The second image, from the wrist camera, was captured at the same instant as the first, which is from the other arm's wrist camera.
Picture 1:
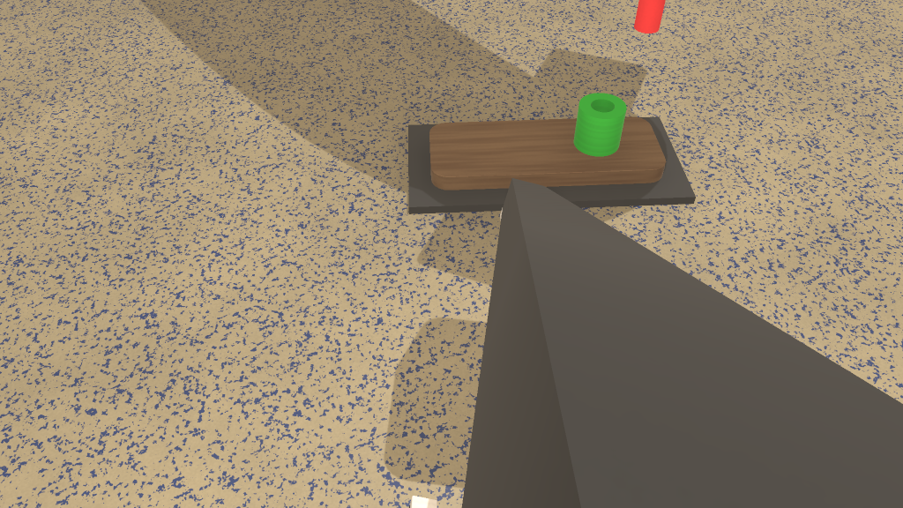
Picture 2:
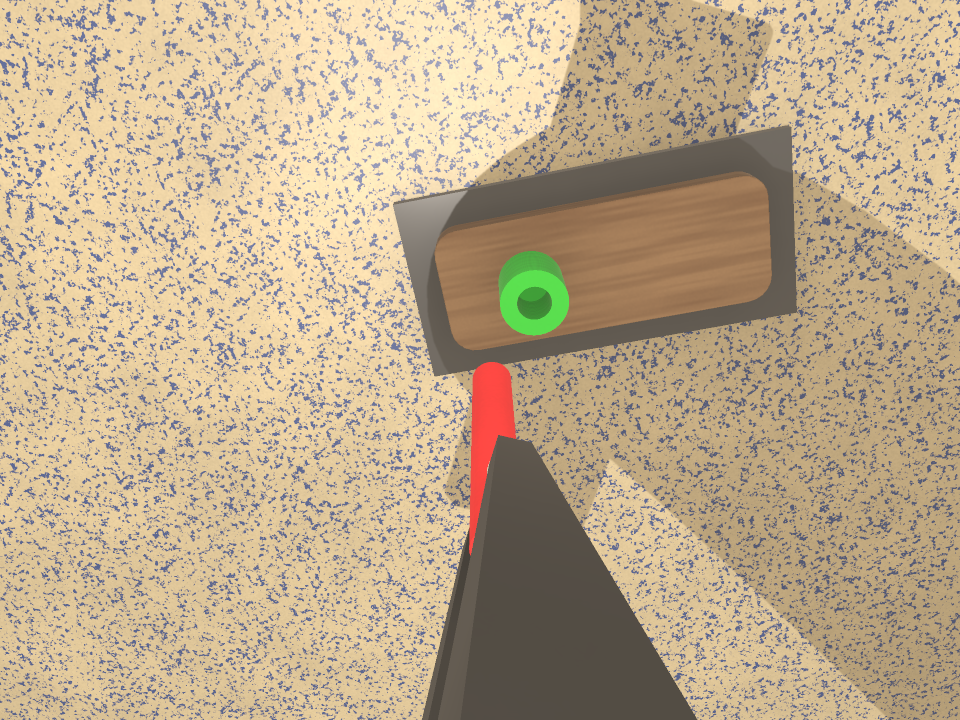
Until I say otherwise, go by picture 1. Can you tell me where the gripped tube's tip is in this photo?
x=646, y=27

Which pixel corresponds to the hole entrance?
x=602, y=105

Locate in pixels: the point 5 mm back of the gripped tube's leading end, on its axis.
x=649, y=14

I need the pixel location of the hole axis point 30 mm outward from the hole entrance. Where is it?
x=614, y=35

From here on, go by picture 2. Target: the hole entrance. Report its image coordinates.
x=534, y=303

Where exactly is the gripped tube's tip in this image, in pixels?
x=491, y=379

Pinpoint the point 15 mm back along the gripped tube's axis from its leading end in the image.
x=492, y=408

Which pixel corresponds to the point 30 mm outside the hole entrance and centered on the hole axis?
x=542, y=347

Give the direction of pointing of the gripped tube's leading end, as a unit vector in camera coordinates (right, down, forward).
[0.00, -0.41, 0.91]

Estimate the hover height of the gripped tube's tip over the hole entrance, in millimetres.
29.5

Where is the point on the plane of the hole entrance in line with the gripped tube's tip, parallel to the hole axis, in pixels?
x=490, y=333

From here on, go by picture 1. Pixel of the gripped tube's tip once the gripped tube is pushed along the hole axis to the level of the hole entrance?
x=632, y=96

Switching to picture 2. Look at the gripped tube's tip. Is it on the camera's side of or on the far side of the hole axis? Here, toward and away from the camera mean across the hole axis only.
far side

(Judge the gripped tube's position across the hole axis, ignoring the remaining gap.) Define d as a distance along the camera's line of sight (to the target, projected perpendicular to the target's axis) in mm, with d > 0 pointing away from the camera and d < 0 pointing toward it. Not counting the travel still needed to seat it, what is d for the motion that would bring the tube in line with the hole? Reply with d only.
-7.3

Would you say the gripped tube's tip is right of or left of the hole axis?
left

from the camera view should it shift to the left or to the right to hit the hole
to the right
